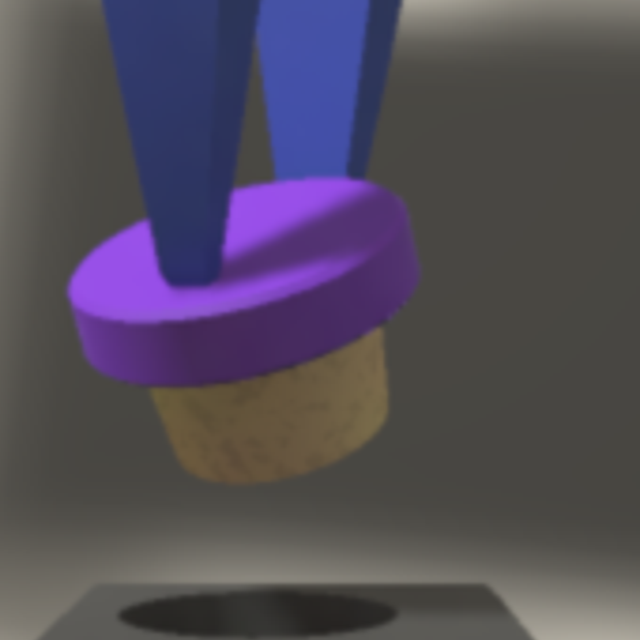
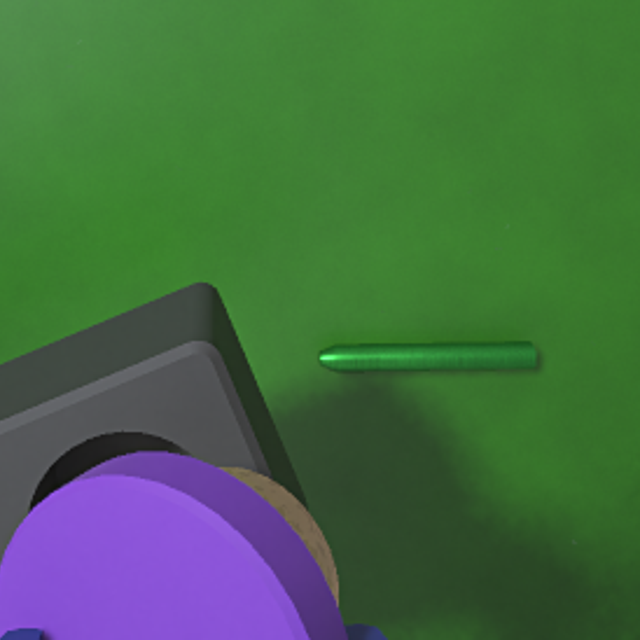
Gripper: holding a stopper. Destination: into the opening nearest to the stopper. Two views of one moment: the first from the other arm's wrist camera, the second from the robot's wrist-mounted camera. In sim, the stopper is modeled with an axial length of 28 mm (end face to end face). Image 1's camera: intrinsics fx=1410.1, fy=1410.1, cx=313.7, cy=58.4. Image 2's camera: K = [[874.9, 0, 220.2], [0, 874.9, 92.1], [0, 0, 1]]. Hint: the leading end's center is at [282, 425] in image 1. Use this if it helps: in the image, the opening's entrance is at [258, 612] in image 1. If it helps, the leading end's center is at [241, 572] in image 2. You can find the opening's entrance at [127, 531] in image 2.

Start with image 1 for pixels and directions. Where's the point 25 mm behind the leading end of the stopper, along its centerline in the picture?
[241, 257]
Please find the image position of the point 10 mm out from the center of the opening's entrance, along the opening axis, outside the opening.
[259, 526]
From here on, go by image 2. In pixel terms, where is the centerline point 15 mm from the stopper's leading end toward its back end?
[191, 625]
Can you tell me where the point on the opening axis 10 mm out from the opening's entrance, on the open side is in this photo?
[120, 564]
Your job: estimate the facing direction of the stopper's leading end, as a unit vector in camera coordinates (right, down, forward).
[0.45, 0.03, 0.89]
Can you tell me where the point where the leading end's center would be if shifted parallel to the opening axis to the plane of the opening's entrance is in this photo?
[237, 500]
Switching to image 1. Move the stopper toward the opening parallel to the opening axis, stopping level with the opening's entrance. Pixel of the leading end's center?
[281, 588]
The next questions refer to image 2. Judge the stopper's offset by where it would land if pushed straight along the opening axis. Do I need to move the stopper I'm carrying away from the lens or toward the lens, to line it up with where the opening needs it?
I need to move it away from the lens.
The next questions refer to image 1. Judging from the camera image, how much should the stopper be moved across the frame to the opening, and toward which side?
3.0 mm toward the left
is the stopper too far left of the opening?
no
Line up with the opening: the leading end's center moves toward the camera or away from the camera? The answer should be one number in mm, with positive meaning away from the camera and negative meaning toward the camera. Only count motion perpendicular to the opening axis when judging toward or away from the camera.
-19.1
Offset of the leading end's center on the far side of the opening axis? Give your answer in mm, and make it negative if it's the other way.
19.1
